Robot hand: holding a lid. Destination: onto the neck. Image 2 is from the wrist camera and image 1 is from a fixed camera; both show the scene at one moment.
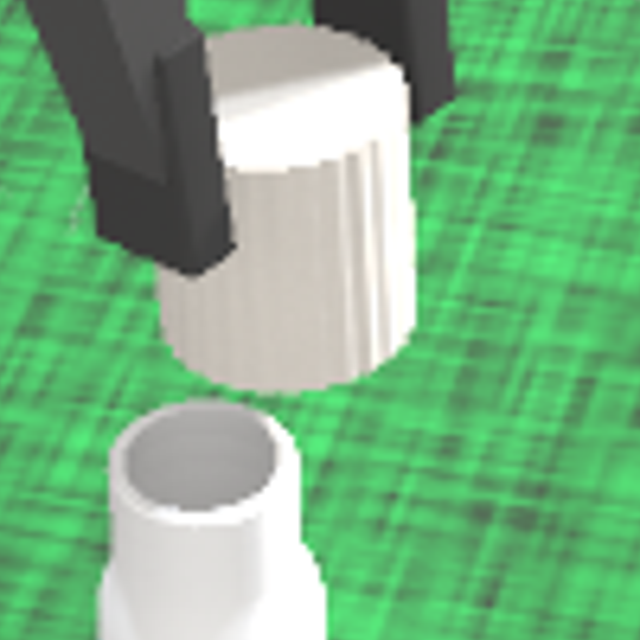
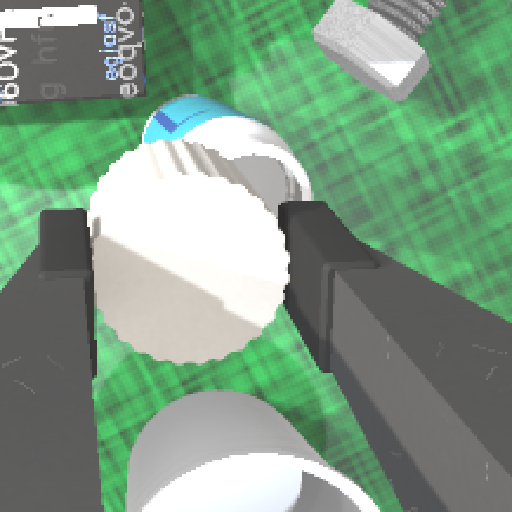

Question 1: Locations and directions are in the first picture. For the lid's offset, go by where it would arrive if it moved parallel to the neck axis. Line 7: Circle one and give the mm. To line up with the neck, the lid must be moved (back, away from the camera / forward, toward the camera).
Forward, toward the camera, 8.8 mm
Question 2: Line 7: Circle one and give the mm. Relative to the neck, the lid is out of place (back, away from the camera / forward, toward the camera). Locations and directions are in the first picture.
Back, away from the camera, 8.8 mm
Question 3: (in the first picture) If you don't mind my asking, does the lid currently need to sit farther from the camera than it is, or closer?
closer
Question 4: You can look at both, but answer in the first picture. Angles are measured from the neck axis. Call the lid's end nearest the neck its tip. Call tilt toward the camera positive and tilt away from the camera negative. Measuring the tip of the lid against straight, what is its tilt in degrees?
+3°
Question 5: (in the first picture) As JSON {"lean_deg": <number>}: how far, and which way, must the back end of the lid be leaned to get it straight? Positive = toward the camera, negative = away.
{"lean_deg": 3}
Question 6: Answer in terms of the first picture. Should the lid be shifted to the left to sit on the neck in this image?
Yes
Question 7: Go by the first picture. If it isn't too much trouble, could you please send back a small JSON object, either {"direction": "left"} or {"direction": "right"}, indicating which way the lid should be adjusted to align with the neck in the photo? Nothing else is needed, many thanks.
{"direction": "left"}
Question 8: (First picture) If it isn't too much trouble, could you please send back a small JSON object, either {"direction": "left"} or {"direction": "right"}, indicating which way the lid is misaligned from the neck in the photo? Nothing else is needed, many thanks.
{"direction": "right"}
